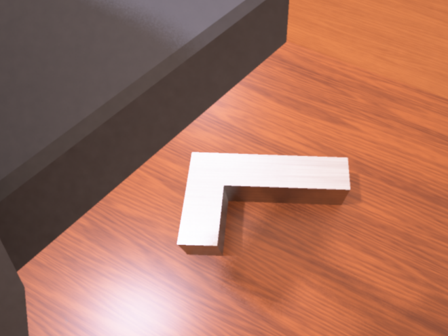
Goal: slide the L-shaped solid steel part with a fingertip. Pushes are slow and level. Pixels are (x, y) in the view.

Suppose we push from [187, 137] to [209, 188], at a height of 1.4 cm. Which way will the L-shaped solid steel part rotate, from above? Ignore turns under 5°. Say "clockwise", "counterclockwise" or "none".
counterclockwise
